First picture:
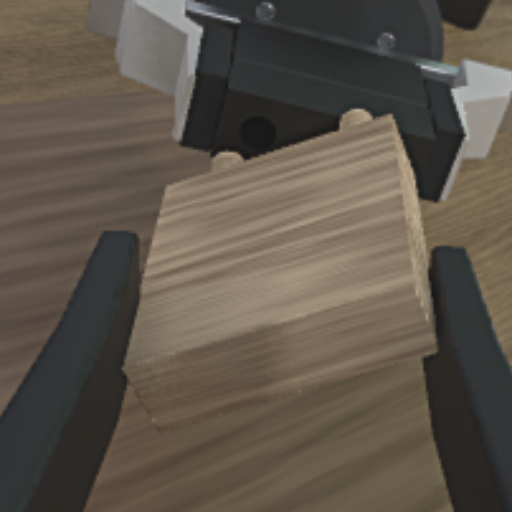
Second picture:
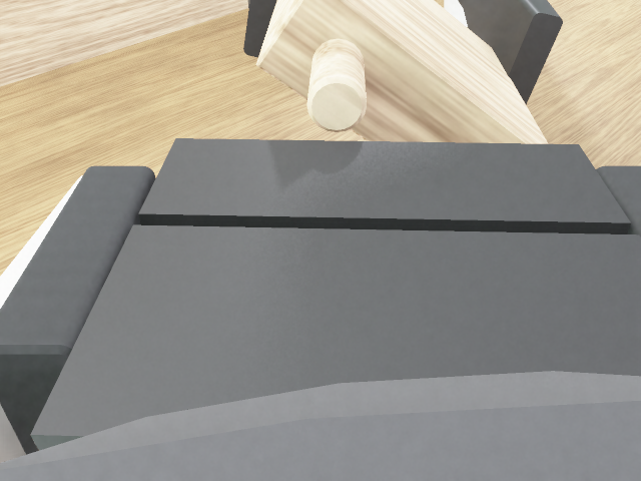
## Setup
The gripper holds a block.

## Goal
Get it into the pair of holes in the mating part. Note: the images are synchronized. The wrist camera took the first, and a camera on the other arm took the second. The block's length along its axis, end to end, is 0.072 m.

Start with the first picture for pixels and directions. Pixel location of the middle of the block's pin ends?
(292, 144)
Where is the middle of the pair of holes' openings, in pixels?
(322, 148)
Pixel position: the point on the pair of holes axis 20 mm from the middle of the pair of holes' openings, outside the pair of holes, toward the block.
(322, 194)
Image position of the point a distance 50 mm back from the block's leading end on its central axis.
(285, 277)
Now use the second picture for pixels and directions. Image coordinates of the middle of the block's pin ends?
(427, 170)
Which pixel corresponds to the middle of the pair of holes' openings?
(371, 204)
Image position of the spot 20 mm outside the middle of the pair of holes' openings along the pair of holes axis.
(367, 133)
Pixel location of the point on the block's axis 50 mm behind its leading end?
(400, 44)
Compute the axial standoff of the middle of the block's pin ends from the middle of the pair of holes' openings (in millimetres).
5.3 mm
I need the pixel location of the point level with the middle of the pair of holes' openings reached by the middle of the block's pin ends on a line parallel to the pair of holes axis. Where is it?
(432, 191)
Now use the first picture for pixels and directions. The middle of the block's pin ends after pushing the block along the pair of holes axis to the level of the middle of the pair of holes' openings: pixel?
(292, 133)
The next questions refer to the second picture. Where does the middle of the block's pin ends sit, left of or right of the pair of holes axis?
Right
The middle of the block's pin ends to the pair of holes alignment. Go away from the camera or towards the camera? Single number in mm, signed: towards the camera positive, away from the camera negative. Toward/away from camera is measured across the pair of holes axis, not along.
-0.6
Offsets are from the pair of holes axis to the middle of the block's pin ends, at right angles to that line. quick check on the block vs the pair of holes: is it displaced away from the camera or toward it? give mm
toward the camera, 0.6 mm
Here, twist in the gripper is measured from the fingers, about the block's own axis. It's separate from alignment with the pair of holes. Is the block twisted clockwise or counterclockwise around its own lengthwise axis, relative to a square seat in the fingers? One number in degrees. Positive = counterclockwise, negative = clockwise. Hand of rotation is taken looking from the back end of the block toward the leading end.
24
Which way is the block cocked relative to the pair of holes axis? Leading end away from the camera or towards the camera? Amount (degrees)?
0°
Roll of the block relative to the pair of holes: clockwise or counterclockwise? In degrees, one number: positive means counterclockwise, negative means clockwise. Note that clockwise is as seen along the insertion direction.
36
